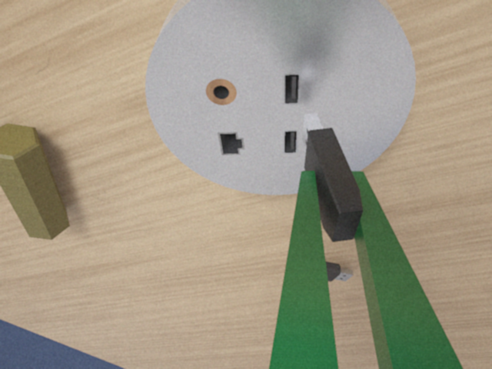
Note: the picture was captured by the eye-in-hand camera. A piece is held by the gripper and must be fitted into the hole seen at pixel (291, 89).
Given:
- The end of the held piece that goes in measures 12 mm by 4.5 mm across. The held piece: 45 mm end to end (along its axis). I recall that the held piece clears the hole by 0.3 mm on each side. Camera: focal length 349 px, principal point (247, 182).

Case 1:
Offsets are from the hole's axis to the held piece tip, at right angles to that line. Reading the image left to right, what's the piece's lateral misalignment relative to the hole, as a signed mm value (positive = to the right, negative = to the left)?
+5 mm

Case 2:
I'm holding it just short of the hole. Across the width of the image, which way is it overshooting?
To the right.

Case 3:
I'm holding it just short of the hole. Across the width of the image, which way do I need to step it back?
To the left.

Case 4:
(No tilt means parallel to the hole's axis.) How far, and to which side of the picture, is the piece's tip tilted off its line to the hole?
9° to the left

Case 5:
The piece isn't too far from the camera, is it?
Yes, it is.
